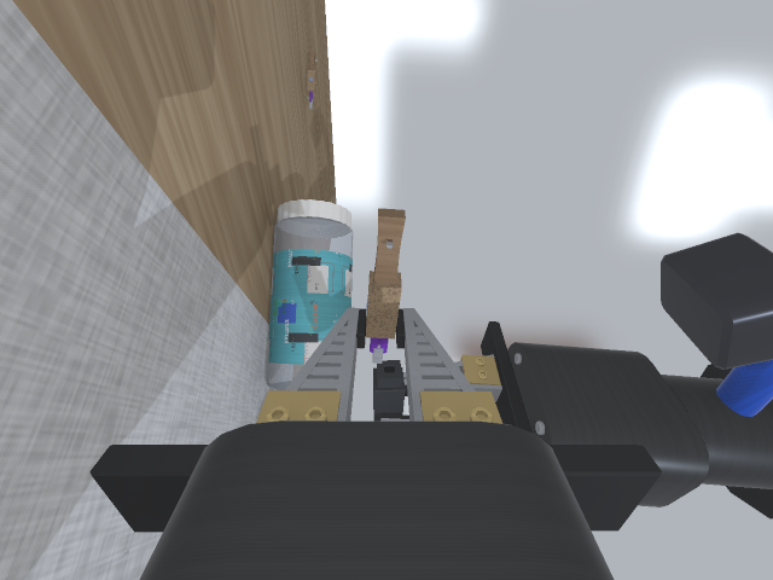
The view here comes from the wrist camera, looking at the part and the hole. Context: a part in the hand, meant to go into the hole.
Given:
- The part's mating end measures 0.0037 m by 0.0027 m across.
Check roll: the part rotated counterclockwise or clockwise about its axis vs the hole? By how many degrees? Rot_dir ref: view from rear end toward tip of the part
Hard to tell from this view: probably between 36.0° clockwise and 3.0° counterclockwise. I'd look again from closer, or from another side.

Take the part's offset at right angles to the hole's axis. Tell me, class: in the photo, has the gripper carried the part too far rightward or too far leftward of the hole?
It has carried it too far leftward.

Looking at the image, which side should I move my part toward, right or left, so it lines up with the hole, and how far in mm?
Right, 5 mm

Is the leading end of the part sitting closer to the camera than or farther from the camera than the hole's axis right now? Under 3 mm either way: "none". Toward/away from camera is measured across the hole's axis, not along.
Closer

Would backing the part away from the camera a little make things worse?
No

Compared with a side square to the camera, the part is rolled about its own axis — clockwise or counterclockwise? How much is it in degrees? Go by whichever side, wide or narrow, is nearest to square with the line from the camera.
Can't tell exactly from this view: probably between 18.0° clockwise and 21.0° counterclockwise. I'd look again from closer, or from another side.

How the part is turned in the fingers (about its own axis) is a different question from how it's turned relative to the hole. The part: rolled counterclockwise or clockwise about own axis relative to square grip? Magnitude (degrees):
Hard to tell from this view: probably between 18.0° clockwise and 21.0° counterclockwise. I'd look again from closer, or from another side.

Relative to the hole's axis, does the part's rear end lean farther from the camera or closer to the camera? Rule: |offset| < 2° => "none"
none
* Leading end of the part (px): (377, 360)
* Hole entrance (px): (389, 369)
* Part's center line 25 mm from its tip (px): (381, 313)
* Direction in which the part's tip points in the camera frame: [-0.08, 0.76, 0.64]
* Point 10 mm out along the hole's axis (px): (389, 353)
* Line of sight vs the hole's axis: 37.2°
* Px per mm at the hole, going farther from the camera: 2.0
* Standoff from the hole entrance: 13 mm
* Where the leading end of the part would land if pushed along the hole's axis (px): (377, 380)
